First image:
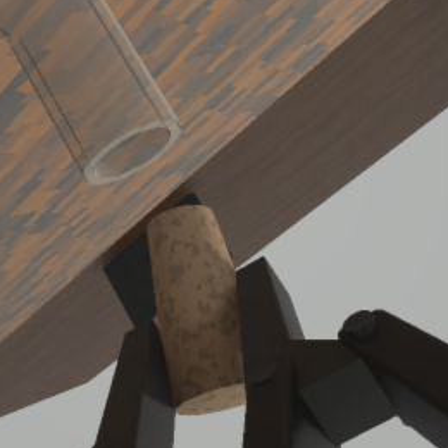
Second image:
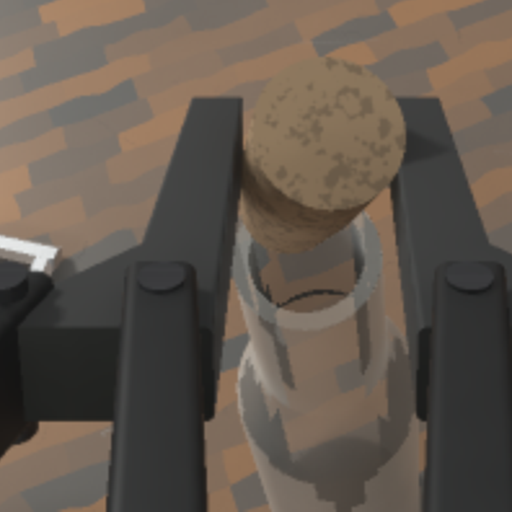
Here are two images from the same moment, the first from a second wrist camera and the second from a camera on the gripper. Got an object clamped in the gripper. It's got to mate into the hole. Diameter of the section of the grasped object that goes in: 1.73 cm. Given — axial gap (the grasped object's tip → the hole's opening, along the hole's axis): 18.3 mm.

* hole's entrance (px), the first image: [133, 153]
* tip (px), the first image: [180, 221]
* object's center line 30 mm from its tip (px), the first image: [215, 364]
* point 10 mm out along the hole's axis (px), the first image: [156, 192]
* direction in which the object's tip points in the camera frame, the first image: [-0.24, -0.84, 0.48]
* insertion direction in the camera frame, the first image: [-0.50, -0.81, 0.30]
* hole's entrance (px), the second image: [306, 255]
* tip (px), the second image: [288, 204]
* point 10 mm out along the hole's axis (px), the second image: [301, 226]
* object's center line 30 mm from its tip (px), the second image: [320, 146]
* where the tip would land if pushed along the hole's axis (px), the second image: [297, 259]
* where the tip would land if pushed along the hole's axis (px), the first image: [137, 149]

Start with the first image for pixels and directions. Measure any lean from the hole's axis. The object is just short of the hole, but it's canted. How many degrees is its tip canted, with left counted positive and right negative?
-15°

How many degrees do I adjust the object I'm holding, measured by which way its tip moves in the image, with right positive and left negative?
-15°

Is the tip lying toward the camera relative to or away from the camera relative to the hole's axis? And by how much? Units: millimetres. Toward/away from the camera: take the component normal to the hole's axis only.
toward, 0.9 mm

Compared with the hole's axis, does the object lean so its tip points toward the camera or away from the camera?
away

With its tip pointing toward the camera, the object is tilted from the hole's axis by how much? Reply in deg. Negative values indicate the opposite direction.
-11

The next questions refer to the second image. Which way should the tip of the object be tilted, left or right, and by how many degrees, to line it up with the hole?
Right, 10 degrees

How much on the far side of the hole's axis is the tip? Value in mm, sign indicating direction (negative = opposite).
-0.4
